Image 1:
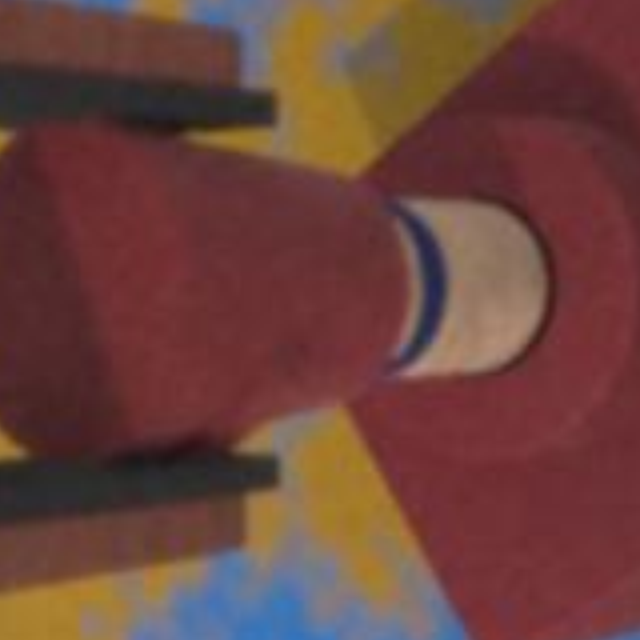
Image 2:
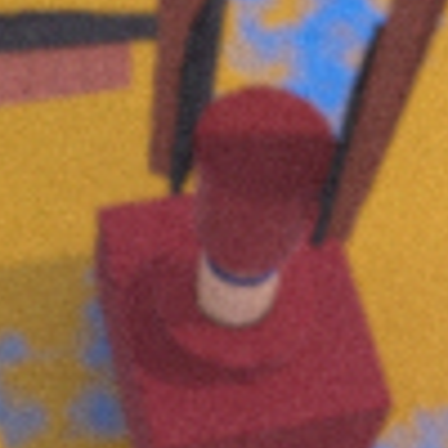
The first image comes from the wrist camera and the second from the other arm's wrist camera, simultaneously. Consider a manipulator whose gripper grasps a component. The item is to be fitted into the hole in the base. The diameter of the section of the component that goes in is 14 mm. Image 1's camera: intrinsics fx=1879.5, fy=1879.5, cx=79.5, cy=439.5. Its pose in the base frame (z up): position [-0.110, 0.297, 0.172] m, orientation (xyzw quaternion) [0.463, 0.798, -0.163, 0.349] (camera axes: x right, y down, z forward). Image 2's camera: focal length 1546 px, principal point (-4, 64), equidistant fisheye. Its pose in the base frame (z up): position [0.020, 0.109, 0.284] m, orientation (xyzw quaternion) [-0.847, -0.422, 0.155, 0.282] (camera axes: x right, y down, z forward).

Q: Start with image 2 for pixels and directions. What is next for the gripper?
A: It's lined up and straight, so guide it straight in.
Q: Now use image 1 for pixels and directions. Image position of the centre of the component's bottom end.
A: (476, 287)
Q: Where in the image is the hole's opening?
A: (477, 287)
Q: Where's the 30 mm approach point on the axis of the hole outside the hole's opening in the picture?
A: (245, 290)
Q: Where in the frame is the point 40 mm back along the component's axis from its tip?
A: (149, 291)
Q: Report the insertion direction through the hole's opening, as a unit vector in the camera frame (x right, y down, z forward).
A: [0.71, -0.06, 0.70]
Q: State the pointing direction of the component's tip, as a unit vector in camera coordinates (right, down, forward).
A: [0.71, -0.06, 0.70]
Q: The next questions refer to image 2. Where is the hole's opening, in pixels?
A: (234, 293)
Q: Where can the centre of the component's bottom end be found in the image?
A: (234, 292)
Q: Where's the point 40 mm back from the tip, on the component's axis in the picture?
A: (259, 172)
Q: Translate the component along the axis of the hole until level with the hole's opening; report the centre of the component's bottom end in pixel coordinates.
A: (234, 293)
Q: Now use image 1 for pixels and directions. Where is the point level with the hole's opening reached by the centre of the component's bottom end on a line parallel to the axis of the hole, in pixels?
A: (477, 287)
